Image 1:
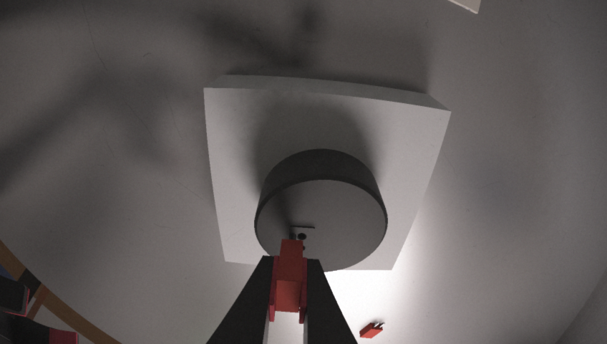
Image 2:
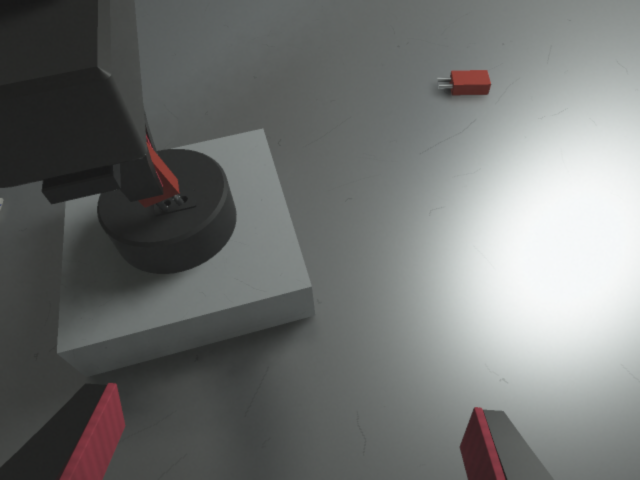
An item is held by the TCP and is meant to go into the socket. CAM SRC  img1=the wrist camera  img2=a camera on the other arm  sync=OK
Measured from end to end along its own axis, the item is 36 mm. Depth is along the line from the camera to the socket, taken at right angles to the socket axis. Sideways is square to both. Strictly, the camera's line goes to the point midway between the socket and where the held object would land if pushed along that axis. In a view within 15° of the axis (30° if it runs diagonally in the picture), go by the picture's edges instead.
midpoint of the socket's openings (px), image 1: (301, 242)
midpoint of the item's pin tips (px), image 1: (292, 242)
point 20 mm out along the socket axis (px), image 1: (299, 276)
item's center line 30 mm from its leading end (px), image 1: (288, 286)
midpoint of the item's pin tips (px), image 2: (172, 206)
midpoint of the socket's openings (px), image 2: (174, 201)
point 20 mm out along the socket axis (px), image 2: (161, 172)
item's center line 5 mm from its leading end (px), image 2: (167, 200)
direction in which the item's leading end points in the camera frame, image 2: [0.26, 0.51, 0.82]
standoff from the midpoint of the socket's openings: 1.4 mm
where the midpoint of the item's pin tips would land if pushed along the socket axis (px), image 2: (173, 208)
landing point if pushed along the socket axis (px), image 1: (292, 240)
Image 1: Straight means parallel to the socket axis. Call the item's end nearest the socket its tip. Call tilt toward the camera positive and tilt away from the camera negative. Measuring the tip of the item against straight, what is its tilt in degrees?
-13°
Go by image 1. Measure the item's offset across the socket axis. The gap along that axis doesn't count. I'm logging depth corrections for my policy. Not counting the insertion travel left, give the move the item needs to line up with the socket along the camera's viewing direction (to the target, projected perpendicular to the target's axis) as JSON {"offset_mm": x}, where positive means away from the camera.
{"offset_mm": 0.8}
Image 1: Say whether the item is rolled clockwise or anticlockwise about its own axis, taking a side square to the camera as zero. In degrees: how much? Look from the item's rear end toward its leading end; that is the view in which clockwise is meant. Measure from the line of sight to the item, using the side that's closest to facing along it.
anticlockwise, 1°
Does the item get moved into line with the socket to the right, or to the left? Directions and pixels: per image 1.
right
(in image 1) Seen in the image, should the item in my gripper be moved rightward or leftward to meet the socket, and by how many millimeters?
Rightward, 4.0 mm
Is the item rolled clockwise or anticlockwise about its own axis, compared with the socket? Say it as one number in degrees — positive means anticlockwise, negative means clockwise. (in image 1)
0
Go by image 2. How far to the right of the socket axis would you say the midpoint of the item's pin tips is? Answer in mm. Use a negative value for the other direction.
-1.6
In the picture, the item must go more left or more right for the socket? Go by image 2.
More right
